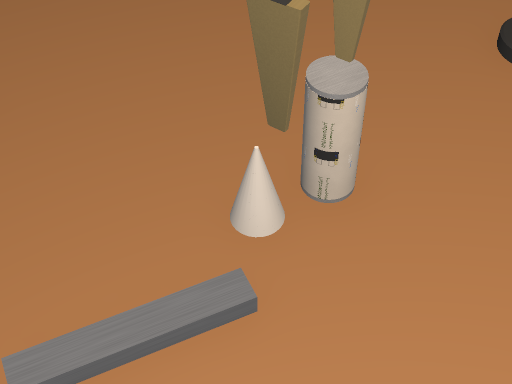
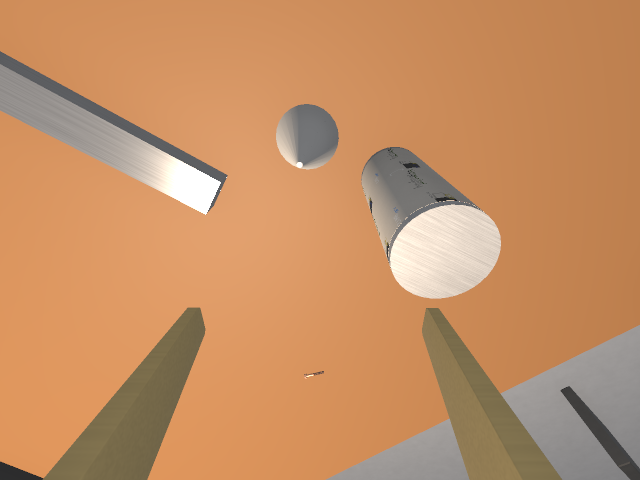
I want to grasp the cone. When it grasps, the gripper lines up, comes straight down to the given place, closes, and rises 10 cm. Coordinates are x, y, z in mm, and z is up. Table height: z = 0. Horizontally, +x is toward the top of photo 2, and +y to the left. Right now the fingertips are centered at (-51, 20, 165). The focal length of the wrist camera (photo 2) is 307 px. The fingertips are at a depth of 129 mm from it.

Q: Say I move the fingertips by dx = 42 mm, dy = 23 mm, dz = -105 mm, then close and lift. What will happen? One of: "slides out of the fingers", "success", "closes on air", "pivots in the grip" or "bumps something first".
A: success
